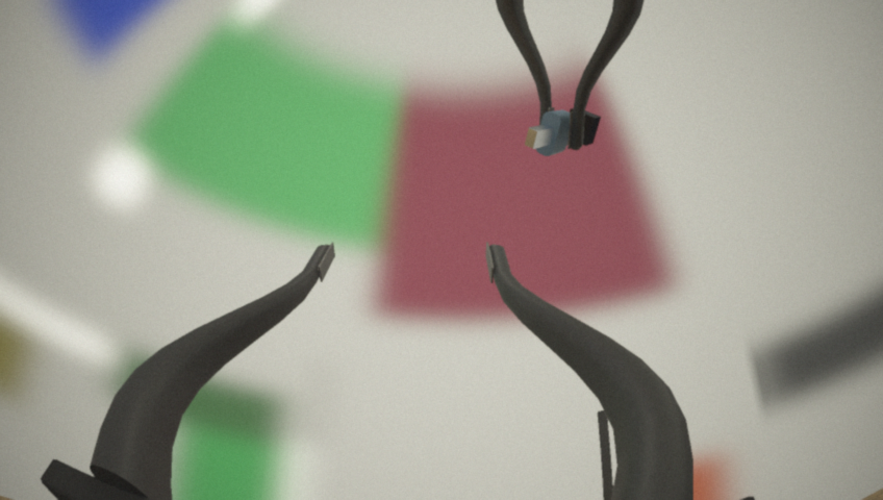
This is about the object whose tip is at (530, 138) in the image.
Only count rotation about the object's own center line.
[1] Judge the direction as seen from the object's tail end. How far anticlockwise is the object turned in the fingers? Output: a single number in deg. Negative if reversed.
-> 11
